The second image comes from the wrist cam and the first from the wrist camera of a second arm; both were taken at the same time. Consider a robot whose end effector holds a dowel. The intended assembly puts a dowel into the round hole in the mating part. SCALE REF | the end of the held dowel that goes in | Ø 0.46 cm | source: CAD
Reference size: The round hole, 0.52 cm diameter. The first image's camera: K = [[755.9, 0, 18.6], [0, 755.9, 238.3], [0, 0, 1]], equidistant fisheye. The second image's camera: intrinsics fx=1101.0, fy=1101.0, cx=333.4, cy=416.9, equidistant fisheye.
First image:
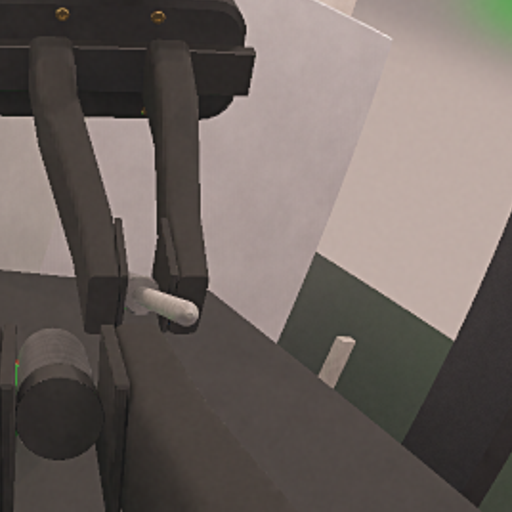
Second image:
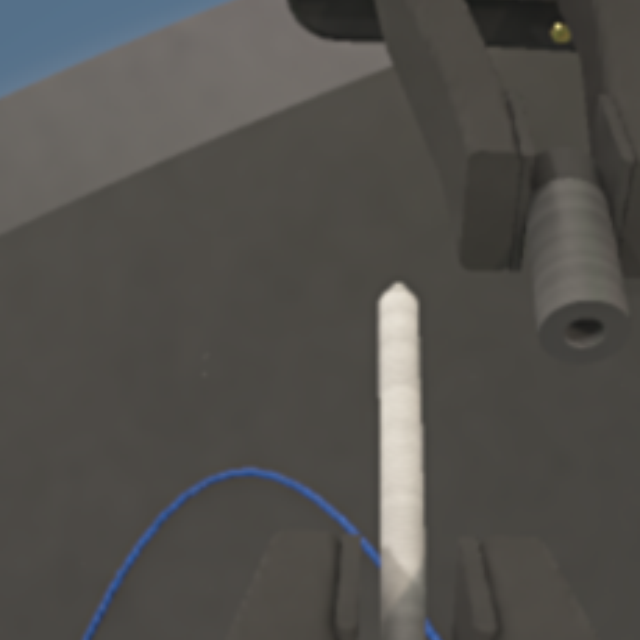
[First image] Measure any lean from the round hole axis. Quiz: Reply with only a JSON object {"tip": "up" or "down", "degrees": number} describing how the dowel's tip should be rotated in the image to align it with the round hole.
{"tip": "down", "degrees": 6}

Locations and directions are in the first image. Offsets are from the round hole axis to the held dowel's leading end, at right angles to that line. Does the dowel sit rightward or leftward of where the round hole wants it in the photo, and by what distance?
Rightward, 25.4 mm

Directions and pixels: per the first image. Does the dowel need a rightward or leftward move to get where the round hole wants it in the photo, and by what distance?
Leftward, 25.4 mm

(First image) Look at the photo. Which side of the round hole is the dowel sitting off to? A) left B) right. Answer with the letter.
B

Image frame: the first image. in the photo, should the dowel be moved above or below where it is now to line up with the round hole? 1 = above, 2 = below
2
